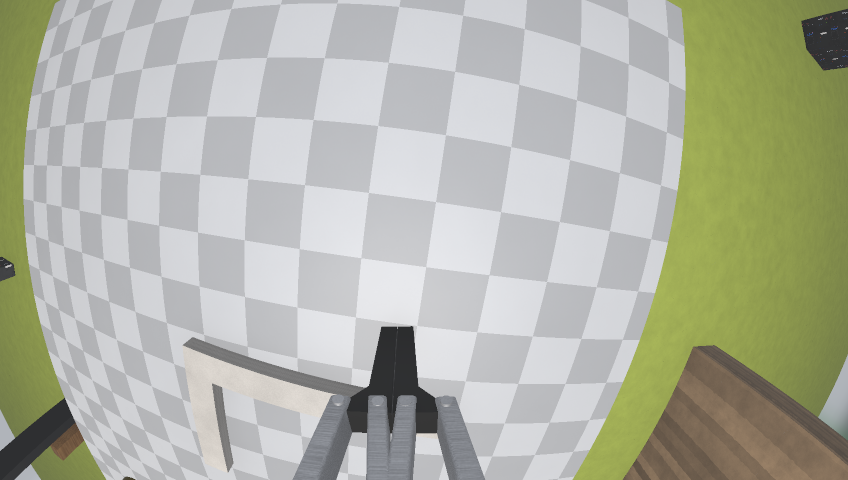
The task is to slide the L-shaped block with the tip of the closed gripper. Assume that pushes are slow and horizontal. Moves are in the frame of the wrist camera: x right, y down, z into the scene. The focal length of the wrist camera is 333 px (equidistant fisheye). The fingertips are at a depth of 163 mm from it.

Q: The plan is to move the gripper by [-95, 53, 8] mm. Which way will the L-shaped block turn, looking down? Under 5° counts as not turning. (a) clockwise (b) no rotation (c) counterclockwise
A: b

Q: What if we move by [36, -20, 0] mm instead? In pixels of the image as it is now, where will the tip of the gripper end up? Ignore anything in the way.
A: [470, 298]

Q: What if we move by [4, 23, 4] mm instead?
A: [407, 375]

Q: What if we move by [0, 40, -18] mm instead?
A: [396, 422]
